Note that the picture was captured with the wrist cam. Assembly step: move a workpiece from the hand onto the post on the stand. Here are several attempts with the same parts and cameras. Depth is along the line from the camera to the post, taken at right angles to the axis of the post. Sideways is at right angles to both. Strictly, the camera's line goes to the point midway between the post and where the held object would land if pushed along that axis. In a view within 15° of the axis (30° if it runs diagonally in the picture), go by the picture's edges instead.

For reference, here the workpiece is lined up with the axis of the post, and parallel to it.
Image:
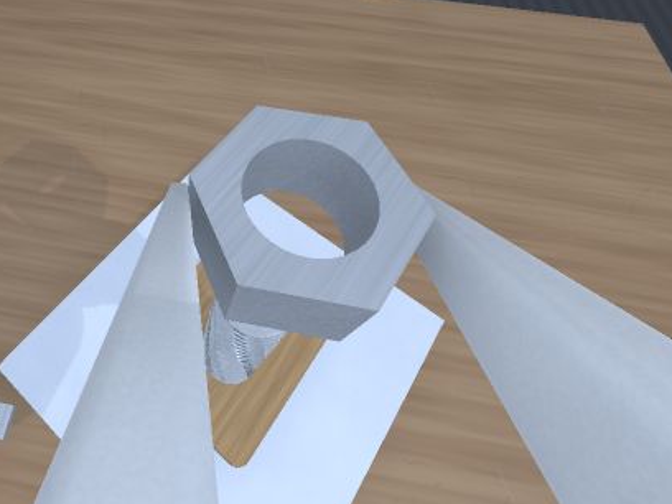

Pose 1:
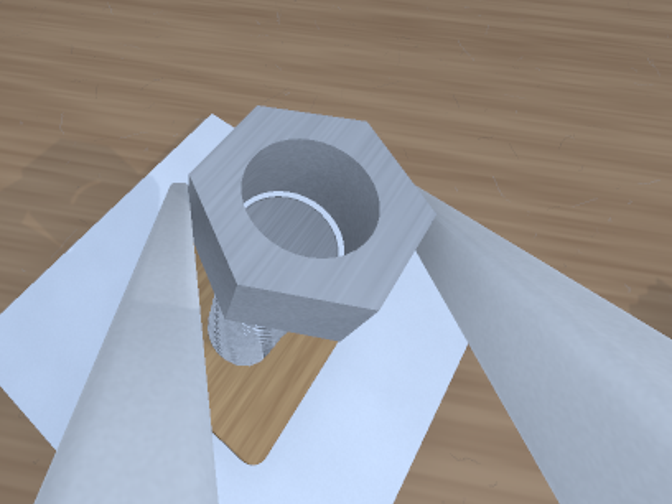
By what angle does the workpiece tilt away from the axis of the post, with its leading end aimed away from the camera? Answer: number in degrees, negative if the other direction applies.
0
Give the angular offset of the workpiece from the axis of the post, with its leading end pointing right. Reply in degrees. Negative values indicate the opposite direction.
0
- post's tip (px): (285, 240)
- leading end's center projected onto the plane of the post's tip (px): (285, 241)

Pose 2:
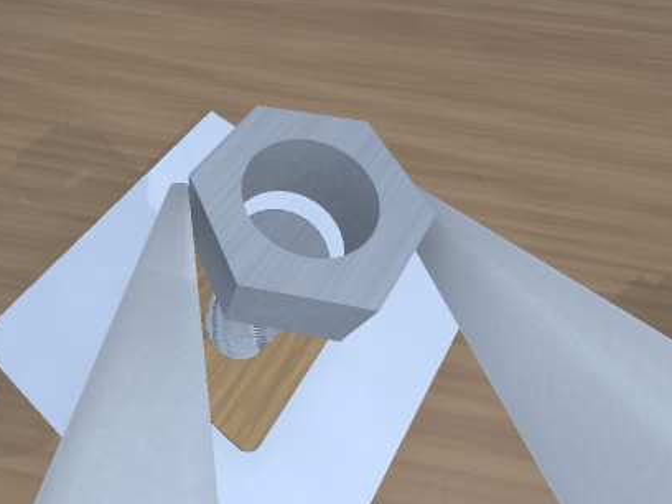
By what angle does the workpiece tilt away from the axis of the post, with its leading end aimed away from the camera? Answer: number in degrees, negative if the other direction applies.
-2
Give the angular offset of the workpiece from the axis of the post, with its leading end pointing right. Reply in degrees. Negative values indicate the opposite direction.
2
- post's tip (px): (280, 253)
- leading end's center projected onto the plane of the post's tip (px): (279, 252)

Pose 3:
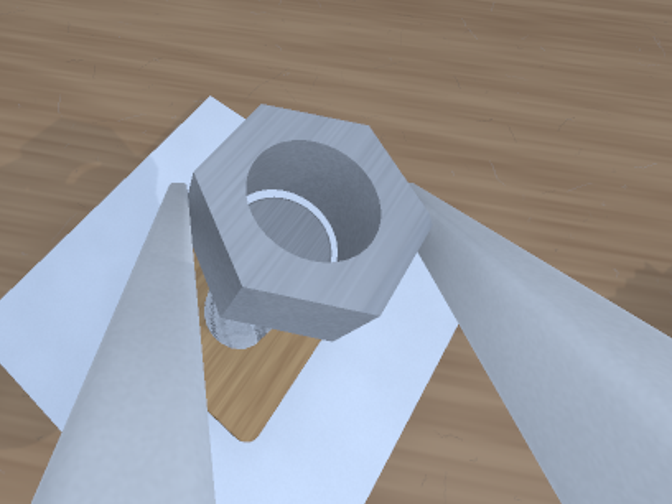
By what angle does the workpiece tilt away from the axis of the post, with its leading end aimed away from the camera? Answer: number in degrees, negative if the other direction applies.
-5
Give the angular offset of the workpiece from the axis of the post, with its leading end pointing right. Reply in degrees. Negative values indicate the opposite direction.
-2
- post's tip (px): (280, 243)
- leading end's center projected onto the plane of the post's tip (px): (279, 242)

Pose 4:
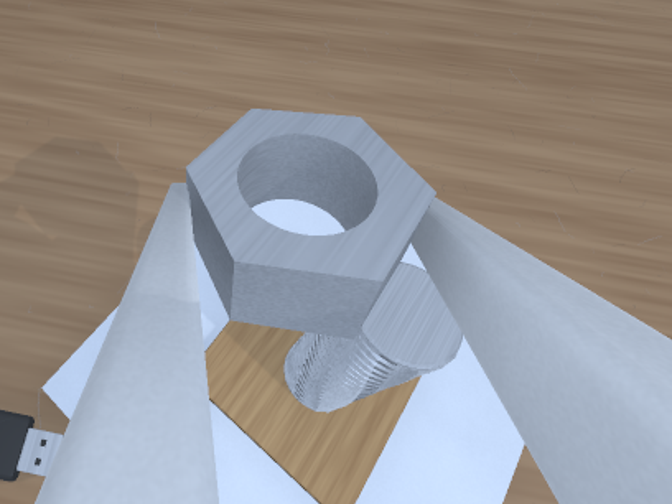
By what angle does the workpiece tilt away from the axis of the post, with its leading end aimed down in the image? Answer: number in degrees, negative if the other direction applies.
11
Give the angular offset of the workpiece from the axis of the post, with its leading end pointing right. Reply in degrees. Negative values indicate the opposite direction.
4
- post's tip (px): (408, 310)
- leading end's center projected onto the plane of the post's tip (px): (282, 261)

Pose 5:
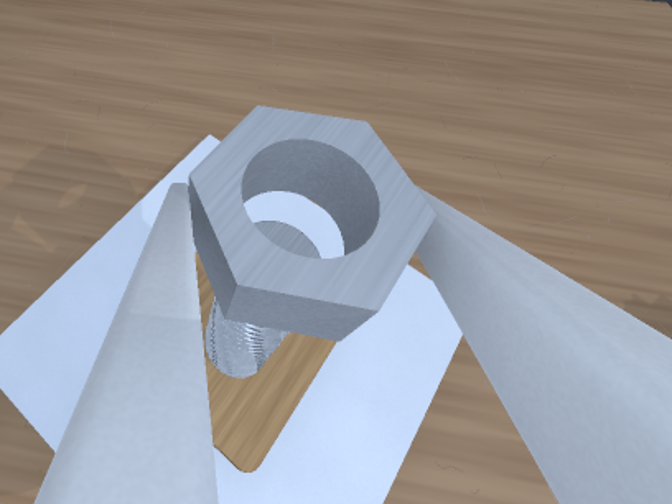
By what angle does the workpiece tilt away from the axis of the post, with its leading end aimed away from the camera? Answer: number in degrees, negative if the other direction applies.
1
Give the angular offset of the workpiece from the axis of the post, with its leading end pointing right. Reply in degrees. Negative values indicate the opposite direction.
0
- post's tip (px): (275, 262)
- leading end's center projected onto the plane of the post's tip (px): (275, 262)

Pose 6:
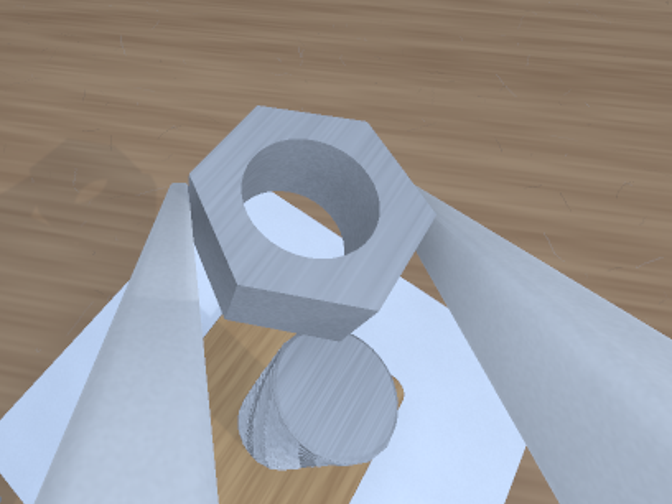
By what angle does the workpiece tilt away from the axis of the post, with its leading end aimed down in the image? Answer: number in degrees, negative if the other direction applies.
0
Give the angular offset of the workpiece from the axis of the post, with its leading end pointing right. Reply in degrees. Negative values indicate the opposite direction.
-2
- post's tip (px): (335, 389)
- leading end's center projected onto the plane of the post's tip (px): (283, 246)

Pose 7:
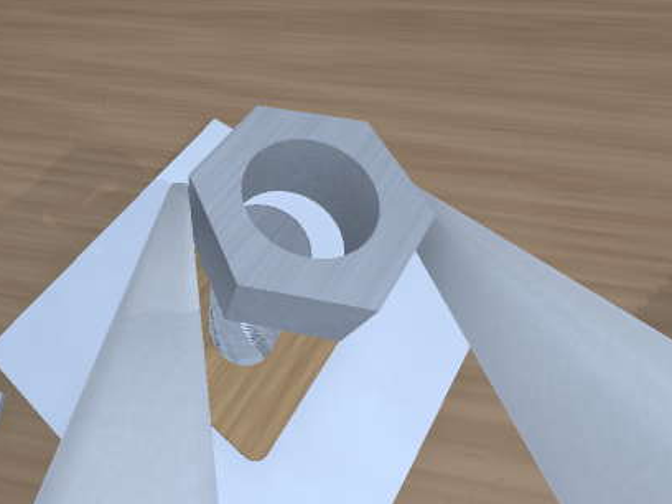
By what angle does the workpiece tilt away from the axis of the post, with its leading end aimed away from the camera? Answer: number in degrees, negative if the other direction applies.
-2
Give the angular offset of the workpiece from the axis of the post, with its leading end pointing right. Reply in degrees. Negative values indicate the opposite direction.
-4
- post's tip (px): (260, 247)
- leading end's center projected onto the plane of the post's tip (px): (282, 250)
